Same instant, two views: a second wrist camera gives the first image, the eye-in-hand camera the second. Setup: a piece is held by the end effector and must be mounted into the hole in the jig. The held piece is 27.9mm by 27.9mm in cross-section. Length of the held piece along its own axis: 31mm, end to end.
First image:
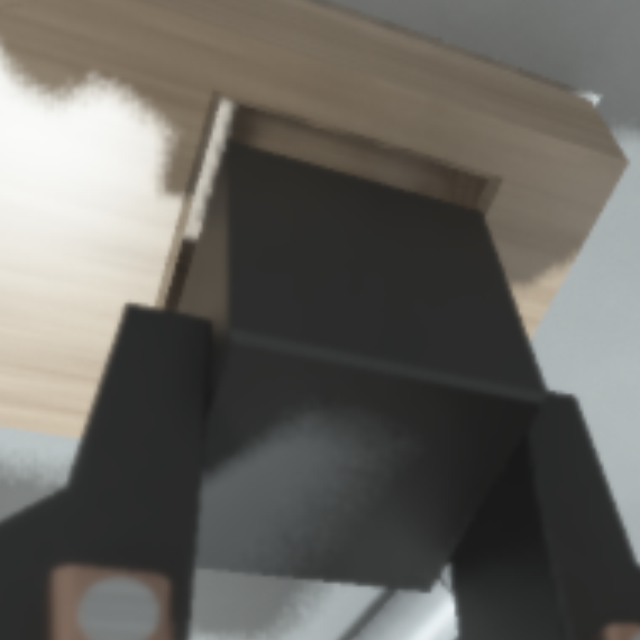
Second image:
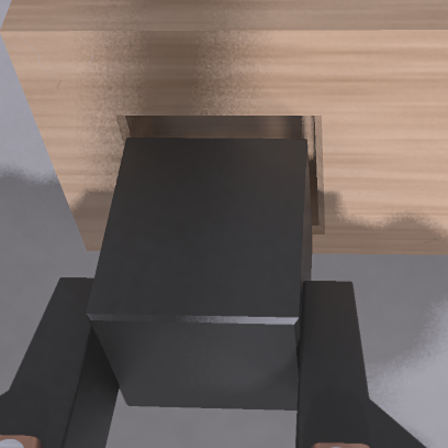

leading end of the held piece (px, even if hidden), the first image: [320, 280]
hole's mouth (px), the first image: [320, 259]
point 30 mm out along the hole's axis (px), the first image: [342, 444]
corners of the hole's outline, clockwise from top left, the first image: [221, 103], [490, 183], [397, 380], [157, 332]
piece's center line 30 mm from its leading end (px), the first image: [343, 474]
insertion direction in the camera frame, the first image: [-0.19, -0.65, 0.73]
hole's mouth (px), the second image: [228, 179]
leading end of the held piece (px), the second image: [226, 190]
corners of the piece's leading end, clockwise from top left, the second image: [131, 137], [303, 138], [309, 237], [159, 235]
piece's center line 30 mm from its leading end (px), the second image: [205, 359]
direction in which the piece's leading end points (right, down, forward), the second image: [0.05, -0.75, 0.67]
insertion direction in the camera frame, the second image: [0.04, -0.75, 0.67]
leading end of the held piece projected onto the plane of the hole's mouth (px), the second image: [227, 176]
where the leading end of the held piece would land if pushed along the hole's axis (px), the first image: [318, 265]
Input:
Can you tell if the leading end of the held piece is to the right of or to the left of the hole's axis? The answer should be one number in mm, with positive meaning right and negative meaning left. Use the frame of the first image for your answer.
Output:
-0.3
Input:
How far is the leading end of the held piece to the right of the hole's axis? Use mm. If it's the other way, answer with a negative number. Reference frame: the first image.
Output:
-0.3
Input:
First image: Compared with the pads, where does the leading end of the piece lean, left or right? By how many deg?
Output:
0°
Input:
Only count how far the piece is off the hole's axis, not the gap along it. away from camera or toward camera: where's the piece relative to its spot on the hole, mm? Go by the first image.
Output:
away from camera, 0.7 mm
